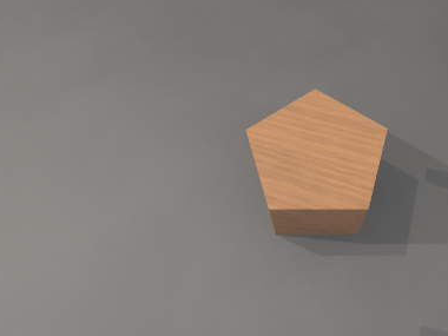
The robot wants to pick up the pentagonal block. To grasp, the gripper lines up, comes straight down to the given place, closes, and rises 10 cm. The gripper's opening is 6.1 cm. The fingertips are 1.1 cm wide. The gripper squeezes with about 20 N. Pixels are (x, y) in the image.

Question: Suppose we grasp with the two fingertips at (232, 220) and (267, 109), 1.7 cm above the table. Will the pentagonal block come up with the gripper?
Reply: No
